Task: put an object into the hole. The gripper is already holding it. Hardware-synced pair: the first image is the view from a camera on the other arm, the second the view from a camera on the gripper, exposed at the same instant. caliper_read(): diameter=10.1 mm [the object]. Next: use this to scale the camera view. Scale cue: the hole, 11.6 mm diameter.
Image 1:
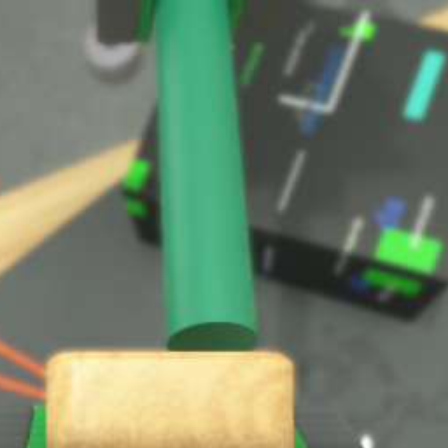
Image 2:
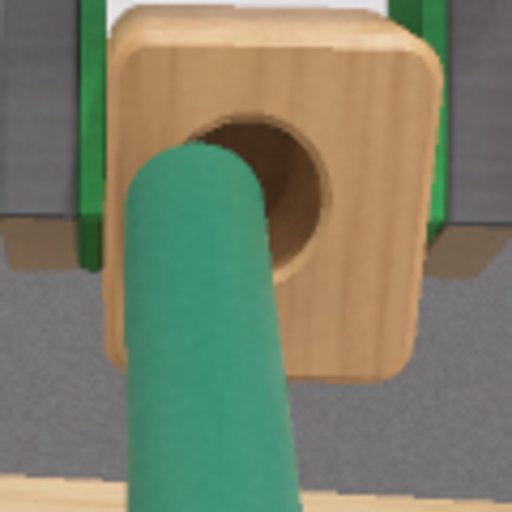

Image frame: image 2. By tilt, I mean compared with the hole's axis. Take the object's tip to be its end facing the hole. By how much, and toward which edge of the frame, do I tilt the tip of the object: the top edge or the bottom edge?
18° toward the bottom edge
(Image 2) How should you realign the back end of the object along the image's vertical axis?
Tilt it up
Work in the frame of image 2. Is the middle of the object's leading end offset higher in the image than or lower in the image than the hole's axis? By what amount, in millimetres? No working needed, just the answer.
0.2 mm higher
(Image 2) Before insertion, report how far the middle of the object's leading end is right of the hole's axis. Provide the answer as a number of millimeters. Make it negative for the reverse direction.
-3.9
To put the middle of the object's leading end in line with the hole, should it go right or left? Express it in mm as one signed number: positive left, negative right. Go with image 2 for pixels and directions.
-3.9
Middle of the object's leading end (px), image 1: (211, 343)
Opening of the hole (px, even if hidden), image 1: (176, 366)
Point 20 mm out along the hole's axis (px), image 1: (175, 190)
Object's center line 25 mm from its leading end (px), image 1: (200, 164)
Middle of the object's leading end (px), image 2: (193, 208)
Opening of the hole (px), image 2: (245, 204)
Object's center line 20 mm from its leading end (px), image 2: (204, 369)
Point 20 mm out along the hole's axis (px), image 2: (270, 270)
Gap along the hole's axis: 2.6 mm
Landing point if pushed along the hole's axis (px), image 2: (191, 201)
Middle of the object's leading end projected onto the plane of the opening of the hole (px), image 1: (211, 366)
